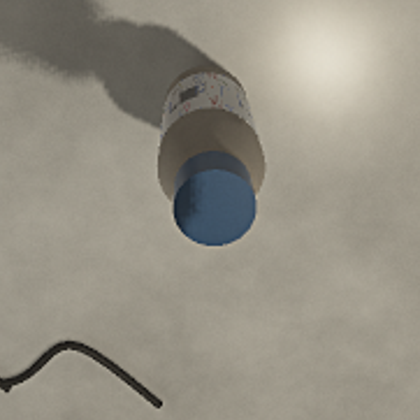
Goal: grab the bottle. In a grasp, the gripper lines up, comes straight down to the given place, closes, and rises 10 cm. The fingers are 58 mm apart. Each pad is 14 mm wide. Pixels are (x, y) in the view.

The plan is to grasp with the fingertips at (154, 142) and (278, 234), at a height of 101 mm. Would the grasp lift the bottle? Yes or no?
Yes
